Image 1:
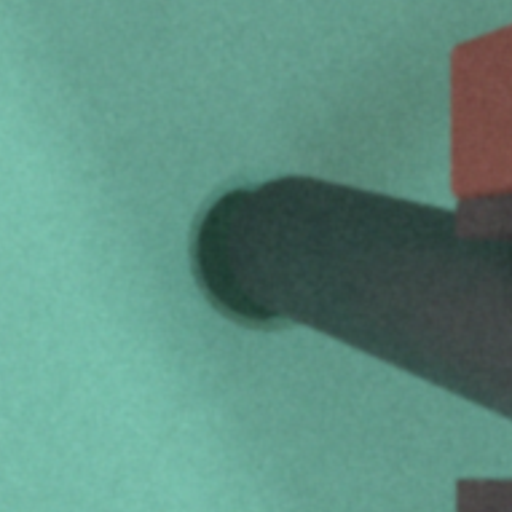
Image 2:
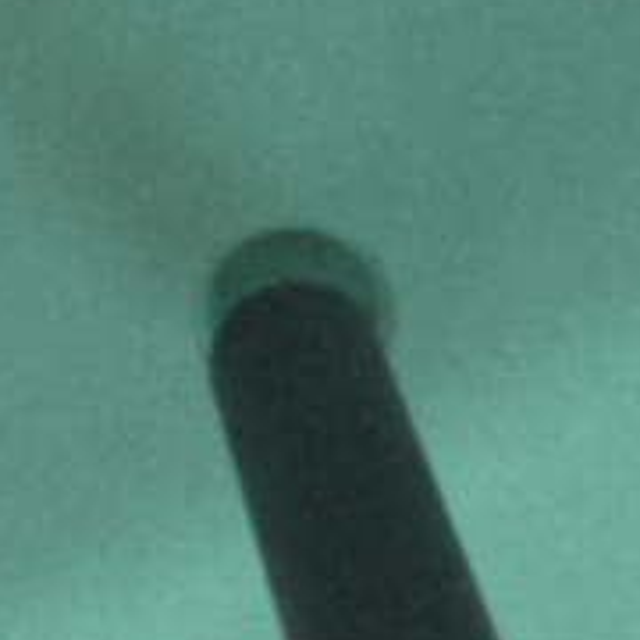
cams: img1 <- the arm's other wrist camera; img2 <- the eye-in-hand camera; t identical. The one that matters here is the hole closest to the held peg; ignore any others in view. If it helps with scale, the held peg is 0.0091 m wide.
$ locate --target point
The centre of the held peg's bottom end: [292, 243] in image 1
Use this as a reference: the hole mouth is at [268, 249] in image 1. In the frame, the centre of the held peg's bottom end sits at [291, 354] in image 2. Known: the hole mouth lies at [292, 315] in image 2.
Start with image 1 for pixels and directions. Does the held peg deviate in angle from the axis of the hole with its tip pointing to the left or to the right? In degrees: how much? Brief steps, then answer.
Tip at [292, 243]
30 mm back along its center line: [413, 285]
If it were straight, that would be at [426, 204]
The difference has a component of 11.3 px to the left
At about 17.23 px/mm, that's 11.3 / 17.23 = 0.7 mm
Its rear end leans asin(0.7 / 30) = 1° that way, so its tip points to the right
Answer: right, 1 degree
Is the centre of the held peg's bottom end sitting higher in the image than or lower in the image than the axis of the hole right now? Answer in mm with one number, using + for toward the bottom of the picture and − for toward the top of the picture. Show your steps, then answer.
Tip at [292, 243], hole at [268, 249]
Gap along the axis ≈ 5.9 mm
Pushed straight in, it lands at [271, 250]
Its miss has a component of 0.2 px toward the bottom of the picture
Scale that way ≈ 14.68 px/mm
Offset = 0.2 / 14.68 = 0.0 mm
Answer: 0.0
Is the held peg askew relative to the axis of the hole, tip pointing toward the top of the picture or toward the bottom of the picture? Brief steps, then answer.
Tip at [292, 243]
30 mm back along its center line: [413, 285]
If it were straight, that would be at [426, 204]
The difference has a component of 80.6 px toward the bottom of the picture
At about 17.98 px/mm, that's 80.6 / 17.98 = 4.5 mm
Its rear end leans asin(4.5 / 30) = 9° that way, so its tip points toward the top of the picture
Answer: up
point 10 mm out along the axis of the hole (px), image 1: [305, 238]
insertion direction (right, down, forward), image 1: [-0.35, 0.00, 0.94]
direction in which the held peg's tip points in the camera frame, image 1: [-0.32, -0.15, 0.94]
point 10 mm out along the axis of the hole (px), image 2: [290, 387]
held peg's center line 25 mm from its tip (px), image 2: [365, 568]
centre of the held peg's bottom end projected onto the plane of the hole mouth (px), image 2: [293, 312]
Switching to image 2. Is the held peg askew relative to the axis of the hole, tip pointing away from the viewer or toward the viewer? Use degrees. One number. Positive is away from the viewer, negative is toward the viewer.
-1
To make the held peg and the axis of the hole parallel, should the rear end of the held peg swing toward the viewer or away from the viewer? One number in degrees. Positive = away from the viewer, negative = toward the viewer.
-1
